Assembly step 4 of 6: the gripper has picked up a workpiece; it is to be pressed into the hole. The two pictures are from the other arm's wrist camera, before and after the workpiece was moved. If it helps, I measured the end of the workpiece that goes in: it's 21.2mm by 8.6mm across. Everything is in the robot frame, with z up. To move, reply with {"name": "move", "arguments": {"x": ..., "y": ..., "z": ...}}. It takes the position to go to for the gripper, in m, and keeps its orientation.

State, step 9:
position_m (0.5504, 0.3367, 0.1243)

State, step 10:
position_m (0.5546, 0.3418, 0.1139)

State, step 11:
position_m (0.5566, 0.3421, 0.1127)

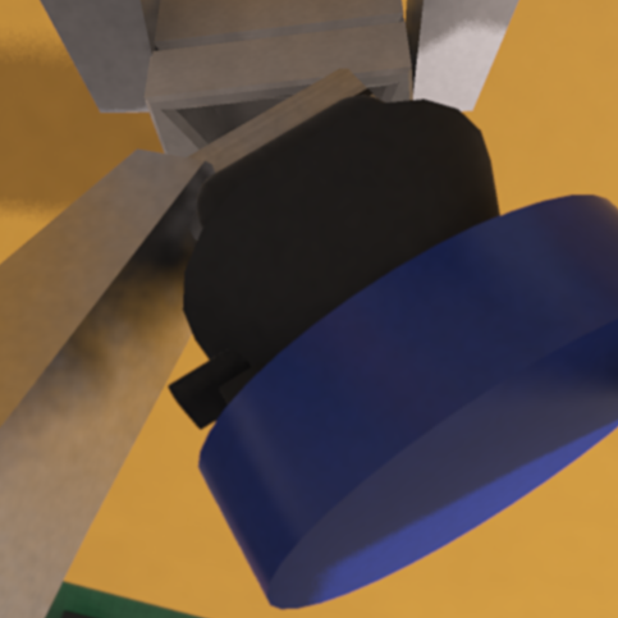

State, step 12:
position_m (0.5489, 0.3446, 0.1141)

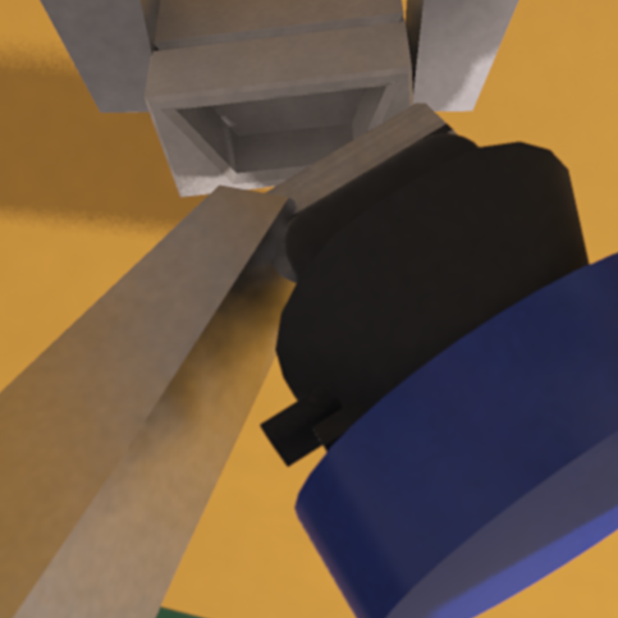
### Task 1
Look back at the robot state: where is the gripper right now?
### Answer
(0.5489, 0.3446, 0.1141)
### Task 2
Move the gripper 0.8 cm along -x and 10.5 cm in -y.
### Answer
{"name": "move", "arguments": {"x": 0.5409, "y": 0.2396, "z": 0.1141}}
